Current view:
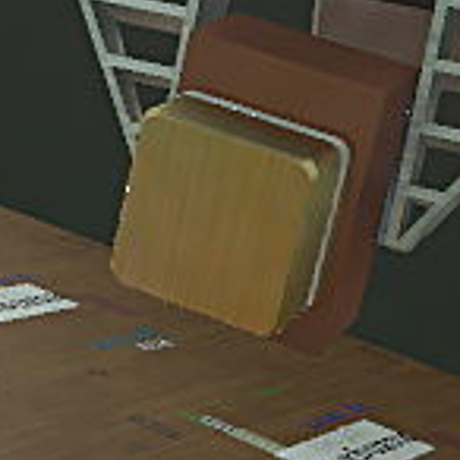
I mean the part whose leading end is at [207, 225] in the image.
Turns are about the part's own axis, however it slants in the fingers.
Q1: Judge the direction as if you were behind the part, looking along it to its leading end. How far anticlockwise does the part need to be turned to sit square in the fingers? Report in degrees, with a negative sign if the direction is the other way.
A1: -4
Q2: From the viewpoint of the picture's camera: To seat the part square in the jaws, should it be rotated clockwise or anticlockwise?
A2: Anticlockwise
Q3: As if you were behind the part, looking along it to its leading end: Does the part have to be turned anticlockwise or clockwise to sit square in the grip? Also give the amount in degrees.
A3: Clockwise, 4°
